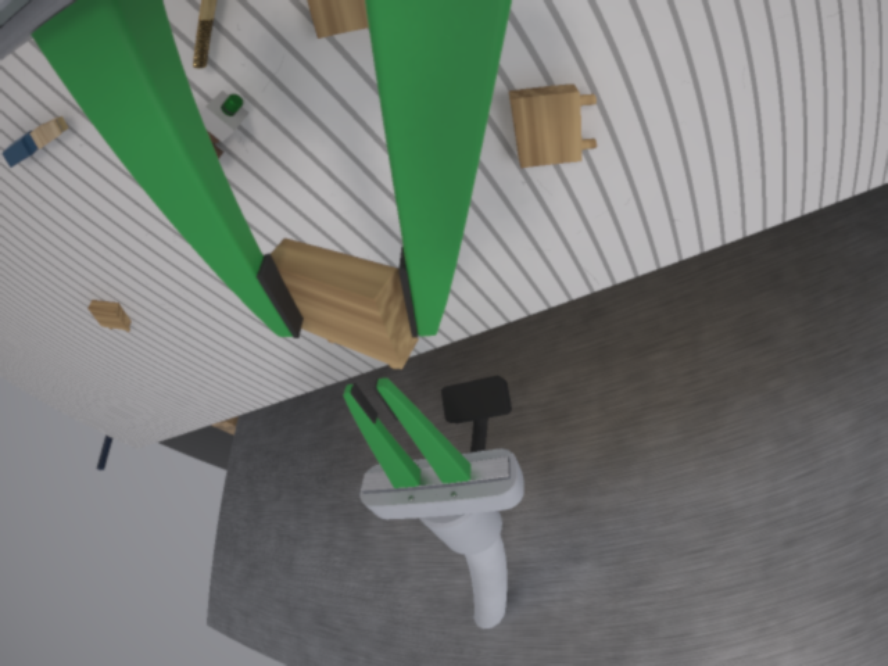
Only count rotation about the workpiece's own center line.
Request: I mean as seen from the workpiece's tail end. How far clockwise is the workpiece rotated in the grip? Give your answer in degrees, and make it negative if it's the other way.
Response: 25

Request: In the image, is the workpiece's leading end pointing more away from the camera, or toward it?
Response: Away
